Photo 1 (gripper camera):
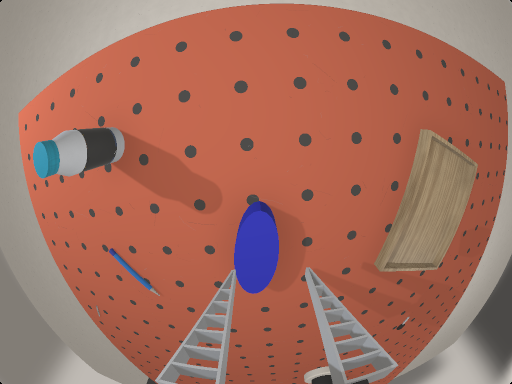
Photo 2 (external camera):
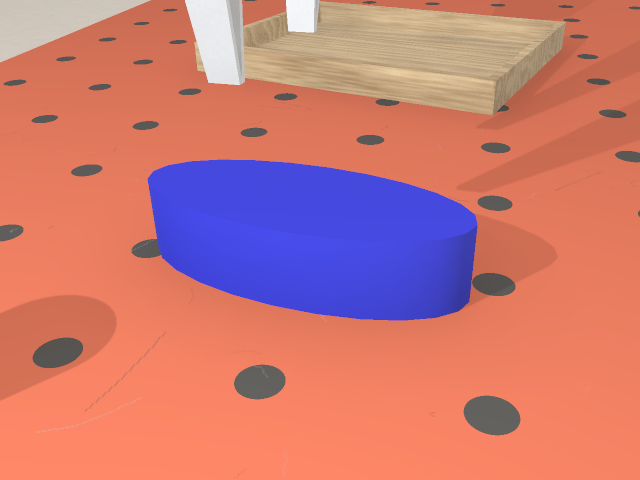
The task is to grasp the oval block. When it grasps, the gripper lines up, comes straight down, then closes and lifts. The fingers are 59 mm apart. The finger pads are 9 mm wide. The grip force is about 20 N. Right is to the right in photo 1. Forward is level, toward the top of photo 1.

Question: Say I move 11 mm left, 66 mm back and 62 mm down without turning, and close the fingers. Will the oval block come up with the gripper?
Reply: No

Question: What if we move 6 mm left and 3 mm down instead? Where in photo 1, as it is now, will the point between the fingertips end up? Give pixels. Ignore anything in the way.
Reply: (264, 270)

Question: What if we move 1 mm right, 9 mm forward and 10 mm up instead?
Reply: (273, 272)

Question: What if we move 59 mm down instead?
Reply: (267, 238)

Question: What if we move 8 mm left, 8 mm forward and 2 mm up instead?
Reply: (261, 267)

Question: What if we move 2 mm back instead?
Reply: (271, 275)

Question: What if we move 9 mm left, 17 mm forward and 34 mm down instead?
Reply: (260, 236)

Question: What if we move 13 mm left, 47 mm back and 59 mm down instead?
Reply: (255, 271)
